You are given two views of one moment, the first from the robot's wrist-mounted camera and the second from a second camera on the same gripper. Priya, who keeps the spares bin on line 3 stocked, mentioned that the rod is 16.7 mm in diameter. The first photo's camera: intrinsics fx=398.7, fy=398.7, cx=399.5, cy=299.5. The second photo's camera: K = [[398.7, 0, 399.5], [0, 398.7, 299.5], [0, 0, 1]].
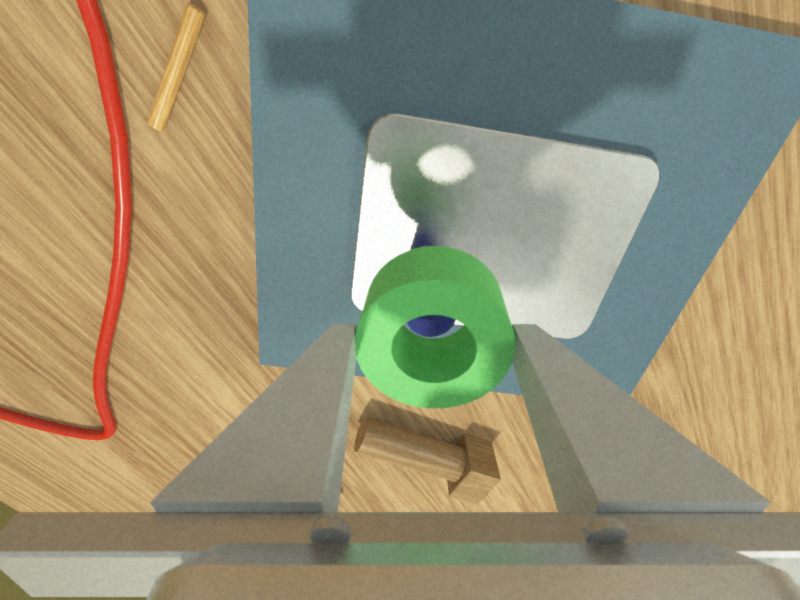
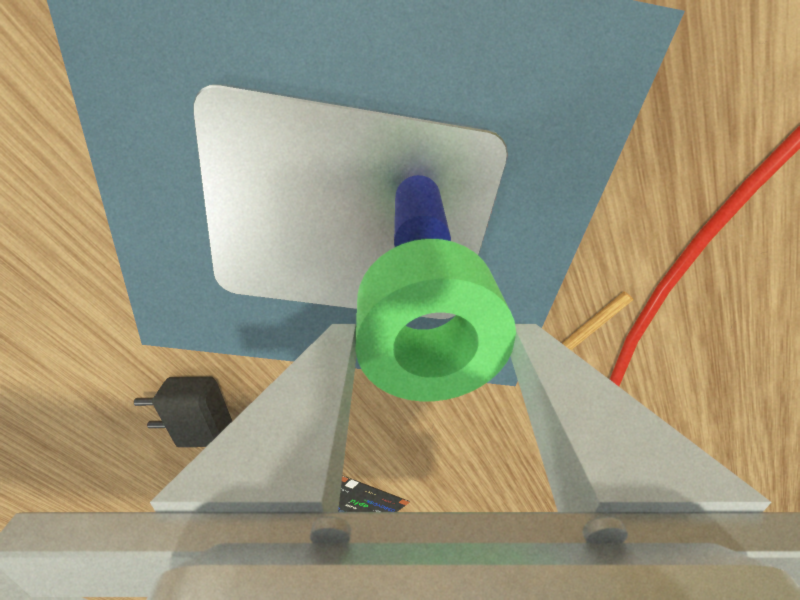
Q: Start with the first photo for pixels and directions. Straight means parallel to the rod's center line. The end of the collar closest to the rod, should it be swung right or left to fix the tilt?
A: It should be swung left.
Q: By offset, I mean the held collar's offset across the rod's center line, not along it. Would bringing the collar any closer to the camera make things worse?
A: Yes
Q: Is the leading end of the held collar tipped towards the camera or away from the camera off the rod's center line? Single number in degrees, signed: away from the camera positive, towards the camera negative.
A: 1
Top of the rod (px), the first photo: [431, 316]
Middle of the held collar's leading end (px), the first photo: [433, 308]
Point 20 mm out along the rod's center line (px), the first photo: [436, 354]
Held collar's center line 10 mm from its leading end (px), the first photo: [433, 328]
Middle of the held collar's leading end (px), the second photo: [426, 300]
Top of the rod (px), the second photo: [422, 242]
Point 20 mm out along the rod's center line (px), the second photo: [426, 278]
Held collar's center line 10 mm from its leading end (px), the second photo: [430, 322]
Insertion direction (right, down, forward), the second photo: [0.00, -0.56, 0.83]
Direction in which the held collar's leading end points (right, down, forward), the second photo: [-0.07, -0.57, 0.82]
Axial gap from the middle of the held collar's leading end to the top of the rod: 14 mm
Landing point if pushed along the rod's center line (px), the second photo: [423, 276]
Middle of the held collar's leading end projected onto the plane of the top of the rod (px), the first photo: [430, 285]
